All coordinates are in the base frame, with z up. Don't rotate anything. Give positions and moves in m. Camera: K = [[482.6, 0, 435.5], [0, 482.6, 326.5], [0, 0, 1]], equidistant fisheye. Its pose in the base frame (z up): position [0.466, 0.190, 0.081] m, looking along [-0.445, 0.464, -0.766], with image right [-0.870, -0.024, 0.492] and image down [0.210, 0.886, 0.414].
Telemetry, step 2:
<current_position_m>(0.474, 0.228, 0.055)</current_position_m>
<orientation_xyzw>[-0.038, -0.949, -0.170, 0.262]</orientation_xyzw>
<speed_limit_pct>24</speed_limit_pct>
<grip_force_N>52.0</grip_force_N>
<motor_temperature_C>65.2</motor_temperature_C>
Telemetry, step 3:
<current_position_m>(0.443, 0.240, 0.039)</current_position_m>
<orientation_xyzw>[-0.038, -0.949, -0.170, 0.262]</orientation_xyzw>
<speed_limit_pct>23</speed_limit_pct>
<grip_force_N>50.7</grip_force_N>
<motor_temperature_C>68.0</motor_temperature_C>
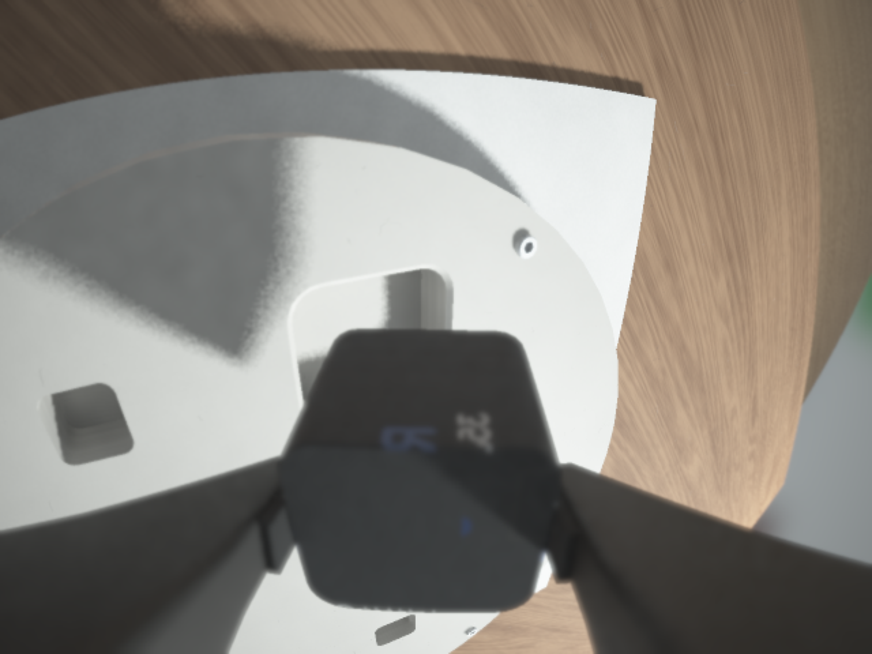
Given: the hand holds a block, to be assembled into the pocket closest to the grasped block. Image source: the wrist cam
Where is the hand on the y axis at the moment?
0.240
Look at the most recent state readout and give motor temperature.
68.0 C
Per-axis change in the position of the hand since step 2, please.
(-0.031, 0.012, -0.016)
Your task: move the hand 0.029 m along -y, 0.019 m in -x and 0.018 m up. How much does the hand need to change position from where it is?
(-0.019, -0.029, 0.018)
